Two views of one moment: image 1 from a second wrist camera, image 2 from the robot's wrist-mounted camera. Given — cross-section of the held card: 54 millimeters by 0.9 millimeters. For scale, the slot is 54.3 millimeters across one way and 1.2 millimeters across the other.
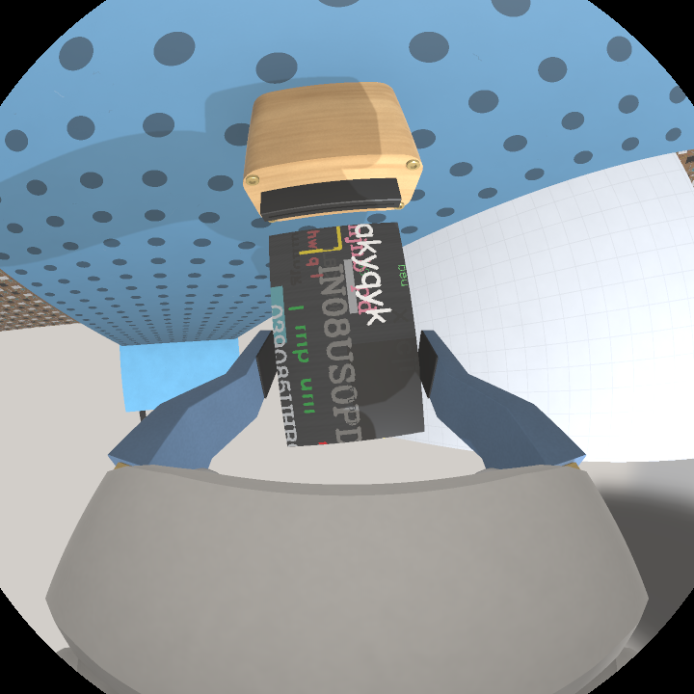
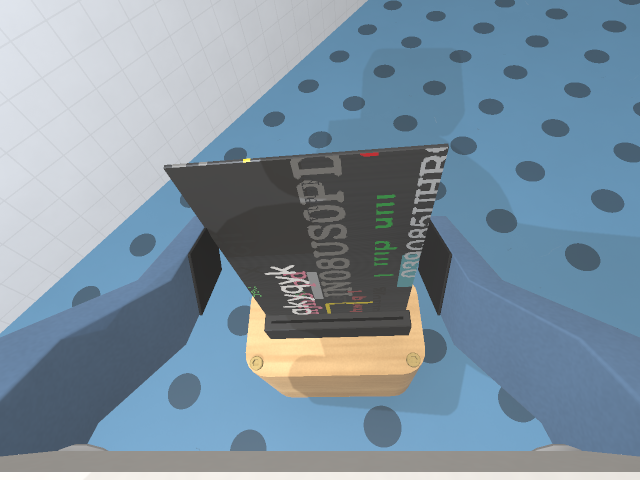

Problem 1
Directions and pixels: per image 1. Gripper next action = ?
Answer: It's lined up and straight, so slide it straight in.
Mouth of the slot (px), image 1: [331, 208]
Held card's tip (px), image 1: [333, 226]
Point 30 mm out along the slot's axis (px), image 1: [338, 272]
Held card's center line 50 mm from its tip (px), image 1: [346, 348]
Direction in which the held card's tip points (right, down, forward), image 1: [-0.11, -0.99, 0.04]
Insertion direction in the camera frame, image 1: [-0.11, -0.99, 0.04]
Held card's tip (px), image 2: [334, 312]
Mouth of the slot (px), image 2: [336, 320]
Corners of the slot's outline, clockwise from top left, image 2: [273, 320], [400, 316], [400, 319], [273, 323]
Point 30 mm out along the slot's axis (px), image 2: [330, 291]
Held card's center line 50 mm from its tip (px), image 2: [321, 249]
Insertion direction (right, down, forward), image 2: [0.11, 0.51, 0.85]
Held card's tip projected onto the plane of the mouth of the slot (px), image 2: [336, 320]
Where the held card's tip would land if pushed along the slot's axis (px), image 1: [330, 208]
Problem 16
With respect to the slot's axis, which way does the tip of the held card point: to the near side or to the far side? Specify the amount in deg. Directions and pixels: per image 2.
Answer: 0 deg
